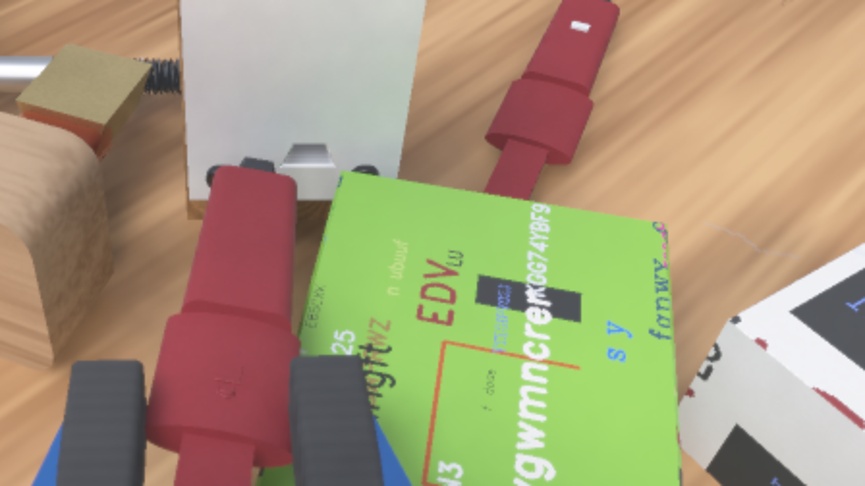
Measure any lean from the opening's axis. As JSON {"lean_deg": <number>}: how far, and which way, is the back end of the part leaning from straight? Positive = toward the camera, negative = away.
{"lean_deg": 11}
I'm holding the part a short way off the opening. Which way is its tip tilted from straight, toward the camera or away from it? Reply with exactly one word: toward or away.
away
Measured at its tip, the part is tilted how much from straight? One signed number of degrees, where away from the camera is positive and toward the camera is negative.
+11°
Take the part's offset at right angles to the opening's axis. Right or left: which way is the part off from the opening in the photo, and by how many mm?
Left, 8.4 mm
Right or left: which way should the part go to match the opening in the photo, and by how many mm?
Right, 8.4 mm
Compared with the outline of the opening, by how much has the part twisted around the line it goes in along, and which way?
Clockwise, 8°.
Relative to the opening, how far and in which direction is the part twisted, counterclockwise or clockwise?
It's twisted 8° clockwise.
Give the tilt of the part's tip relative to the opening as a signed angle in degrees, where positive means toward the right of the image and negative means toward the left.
+4°
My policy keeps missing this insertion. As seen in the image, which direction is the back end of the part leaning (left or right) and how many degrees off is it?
Left, 4 degrees
